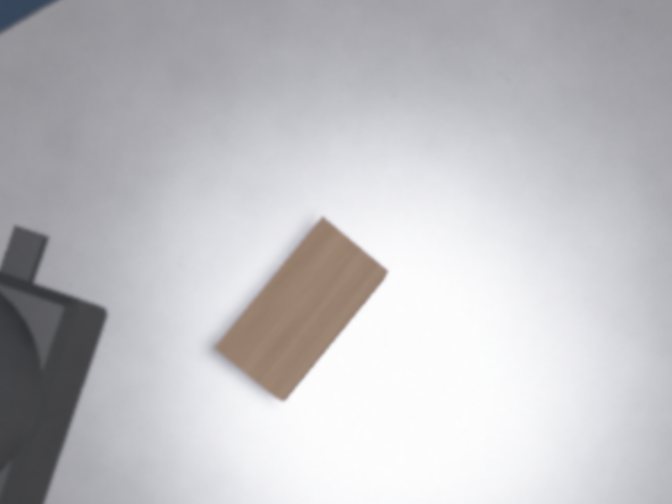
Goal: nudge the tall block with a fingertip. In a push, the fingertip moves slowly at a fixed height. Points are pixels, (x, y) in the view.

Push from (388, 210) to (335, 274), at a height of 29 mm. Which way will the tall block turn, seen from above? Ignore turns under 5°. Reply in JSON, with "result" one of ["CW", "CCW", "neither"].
{"result": "neither"}
